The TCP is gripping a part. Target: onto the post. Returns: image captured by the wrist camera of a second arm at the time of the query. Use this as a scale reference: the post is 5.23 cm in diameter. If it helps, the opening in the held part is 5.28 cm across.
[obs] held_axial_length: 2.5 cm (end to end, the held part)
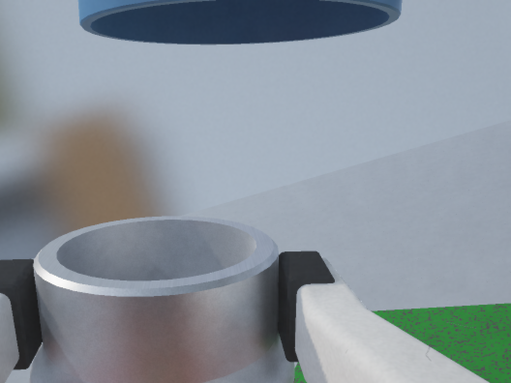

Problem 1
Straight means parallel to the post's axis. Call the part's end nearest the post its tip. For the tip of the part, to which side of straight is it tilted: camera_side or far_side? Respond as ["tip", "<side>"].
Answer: ["tip", "camera_side"]

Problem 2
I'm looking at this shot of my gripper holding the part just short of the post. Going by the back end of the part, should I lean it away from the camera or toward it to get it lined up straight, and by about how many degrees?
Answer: Toward the camera, 3°

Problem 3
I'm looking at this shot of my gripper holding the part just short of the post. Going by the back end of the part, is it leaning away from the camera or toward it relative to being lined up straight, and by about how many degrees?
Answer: Away from the camera, 3°

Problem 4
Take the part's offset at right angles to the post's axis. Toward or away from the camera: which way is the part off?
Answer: Toward the camera

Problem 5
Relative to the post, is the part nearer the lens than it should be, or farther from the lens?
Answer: Nearer

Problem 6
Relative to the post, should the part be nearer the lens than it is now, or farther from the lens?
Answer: Farther

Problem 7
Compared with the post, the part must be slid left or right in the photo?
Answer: Left
